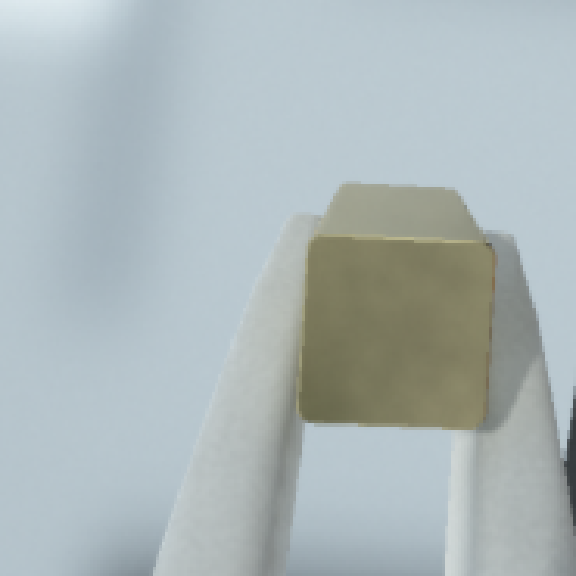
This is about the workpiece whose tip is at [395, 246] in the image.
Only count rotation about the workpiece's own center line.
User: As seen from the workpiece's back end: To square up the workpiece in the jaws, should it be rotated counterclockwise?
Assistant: no
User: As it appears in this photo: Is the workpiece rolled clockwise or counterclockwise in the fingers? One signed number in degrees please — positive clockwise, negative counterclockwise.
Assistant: -2.4
